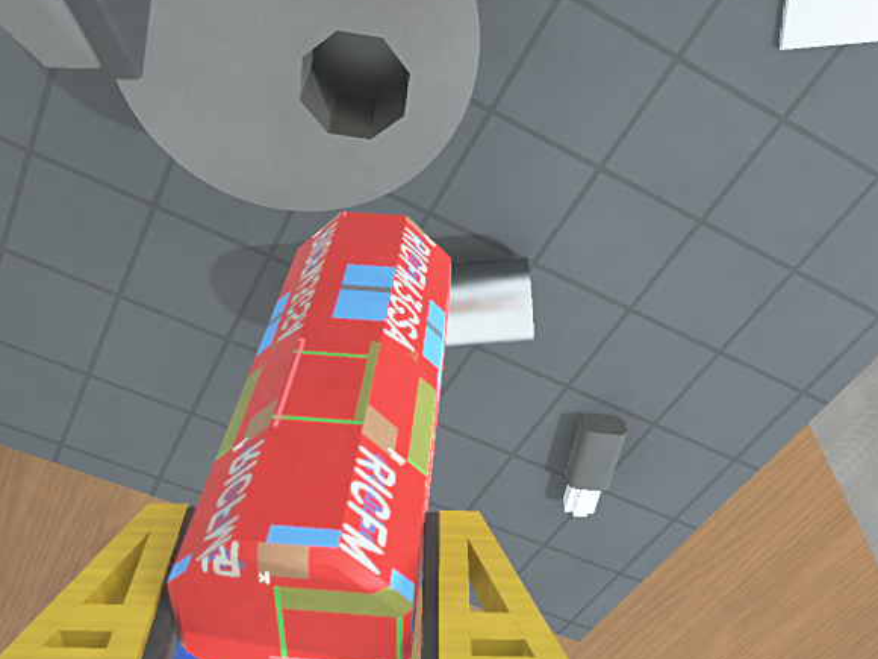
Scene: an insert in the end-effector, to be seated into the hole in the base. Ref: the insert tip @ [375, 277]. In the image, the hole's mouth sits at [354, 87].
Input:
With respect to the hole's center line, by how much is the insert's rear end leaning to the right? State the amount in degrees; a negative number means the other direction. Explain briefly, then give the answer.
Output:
Tip at [375, 277]
50 mm back along its center line: [327, 477]
If it were straight, that would be at [352, 480]
The difference has a component of 25.2 px to the left
At about 7.57 px/mm, that's 25.2 / 7.57 = 3.3 mm
Its rear end leans asin(3.3 / 50) = 4° that way, so its tip points to the right
Answer: -4
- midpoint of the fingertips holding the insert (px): [315, 523]
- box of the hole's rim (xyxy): [300, 31, 409, 138]
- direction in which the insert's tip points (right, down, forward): [0.06, -0.58, 0.81]
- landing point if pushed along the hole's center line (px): [396, 94]
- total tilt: 4 degrees
